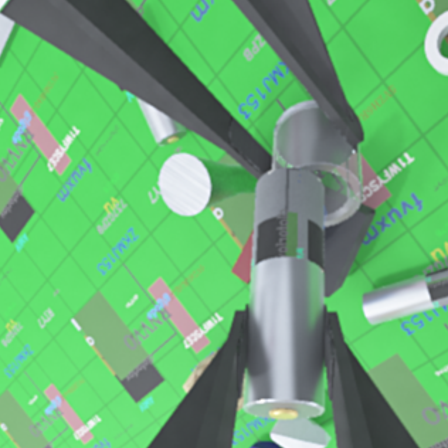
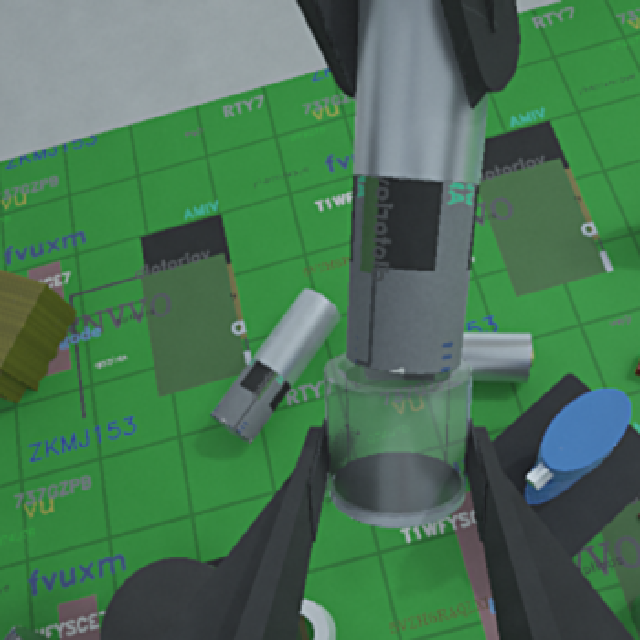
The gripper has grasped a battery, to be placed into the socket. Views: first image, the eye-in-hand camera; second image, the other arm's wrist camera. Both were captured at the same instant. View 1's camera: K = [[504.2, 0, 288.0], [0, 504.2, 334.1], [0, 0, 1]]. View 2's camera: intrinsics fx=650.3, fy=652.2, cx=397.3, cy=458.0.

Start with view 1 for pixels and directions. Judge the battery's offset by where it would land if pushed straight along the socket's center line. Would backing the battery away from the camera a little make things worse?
No
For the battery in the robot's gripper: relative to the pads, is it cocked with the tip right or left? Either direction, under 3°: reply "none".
none
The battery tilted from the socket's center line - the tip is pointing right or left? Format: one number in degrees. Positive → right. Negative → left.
1
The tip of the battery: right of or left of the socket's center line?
left
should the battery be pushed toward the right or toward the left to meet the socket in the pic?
toward the right
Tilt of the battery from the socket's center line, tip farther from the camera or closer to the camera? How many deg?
6° closer
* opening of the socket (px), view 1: (317, 198)
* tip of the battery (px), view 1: (290, 189)
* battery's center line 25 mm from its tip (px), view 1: (288, 259)
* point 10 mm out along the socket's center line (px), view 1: (317, 221)
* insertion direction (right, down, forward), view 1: [0.01, -0.89, 0.46]
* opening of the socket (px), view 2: (397, 367)
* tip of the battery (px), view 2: (403, 360)
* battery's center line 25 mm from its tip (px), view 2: (413, 214)
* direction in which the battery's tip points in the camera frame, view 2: [-0.07, 0.92, 0.38]
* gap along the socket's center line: 5.7 mm
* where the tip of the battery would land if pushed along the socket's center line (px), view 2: (403, 389)
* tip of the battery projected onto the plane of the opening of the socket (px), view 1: (290, 175)
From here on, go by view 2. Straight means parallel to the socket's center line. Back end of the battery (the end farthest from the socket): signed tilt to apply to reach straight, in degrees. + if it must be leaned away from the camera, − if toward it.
-4°
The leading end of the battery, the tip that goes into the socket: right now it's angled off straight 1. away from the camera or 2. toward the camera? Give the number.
2
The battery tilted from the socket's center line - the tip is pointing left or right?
left
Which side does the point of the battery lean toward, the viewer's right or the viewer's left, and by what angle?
The viewer's left, 4°
